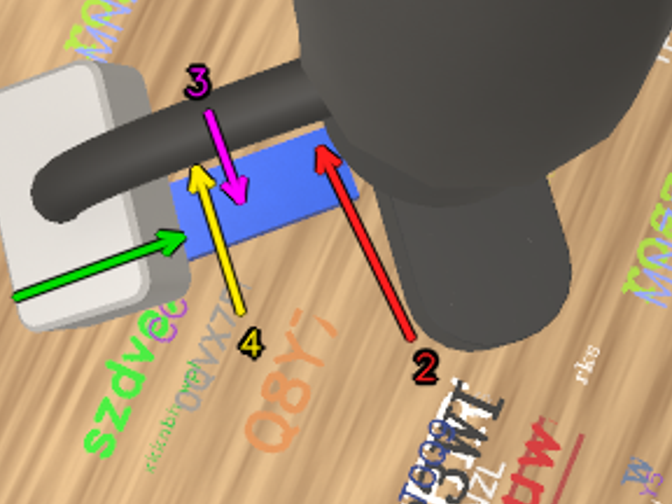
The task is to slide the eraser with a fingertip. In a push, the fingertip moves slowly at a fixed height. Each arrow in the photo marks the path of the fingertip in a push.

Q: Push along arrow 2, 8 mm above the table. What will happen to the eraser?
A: It slides, and turns counterclockwise by about 40° (seen from above).
